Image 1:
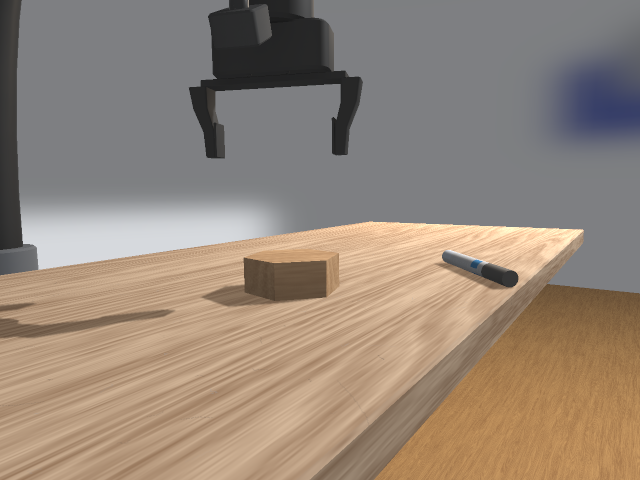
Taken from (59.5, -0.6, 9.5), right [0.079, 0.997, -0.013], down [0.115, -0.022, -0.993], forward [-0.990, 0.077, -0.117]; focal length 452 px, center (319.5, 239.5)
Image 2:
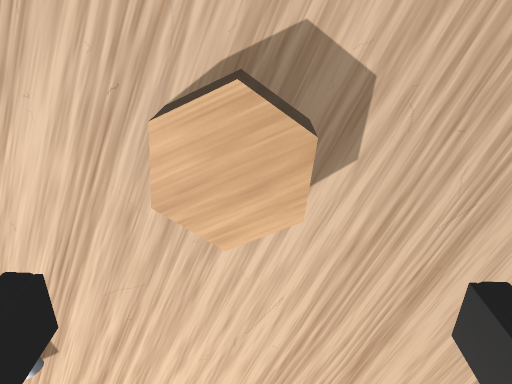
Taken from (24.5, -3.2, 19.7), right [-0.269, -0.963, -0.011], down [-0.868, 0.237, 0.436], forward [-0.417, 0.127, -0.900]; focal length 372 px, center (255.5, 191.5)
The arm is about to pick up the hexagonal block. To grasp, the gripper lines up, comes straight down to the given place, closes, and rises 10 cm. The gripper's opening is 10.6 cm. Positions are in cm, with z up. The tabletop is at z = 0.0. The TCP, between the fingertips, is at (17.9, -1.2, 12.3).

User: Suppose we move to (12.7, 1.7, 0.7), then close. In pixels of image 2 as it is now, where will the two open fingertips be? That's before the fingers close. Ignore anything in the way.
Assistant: (148, 241) and (322, 244)

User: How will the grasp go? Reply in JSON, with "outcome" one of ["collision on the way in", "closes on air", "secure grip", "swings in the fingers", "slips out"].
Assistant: {"outcome": "closes on air"}
